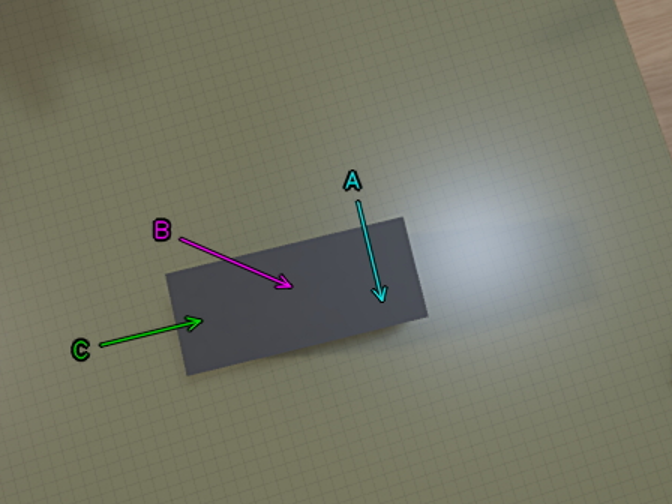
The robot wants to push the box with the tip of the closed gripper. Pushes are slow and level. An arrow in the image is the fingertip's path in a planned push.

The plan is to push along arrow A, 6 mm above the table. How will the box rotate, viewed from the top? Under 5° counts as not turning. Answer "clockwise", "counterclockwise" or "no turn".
clockwise
